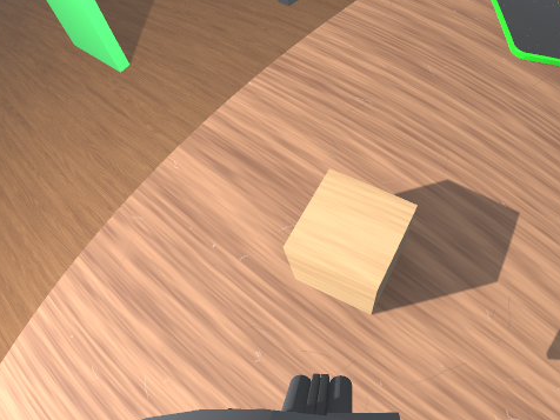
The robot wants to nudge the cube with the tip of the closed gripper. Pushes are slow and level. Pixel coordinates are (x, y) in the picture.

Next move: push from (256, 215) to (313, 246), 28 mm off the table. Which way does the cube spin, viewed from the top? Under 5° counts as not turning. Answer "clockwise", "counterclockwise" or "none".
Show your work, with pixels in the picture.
In the picture, it goes mostly right.
The center of mass is at (351, 244).
The push's line passes below the center of mass.
Pushing right, below the center of mass, turns it counterclockwise.
Answer: counterclockwise
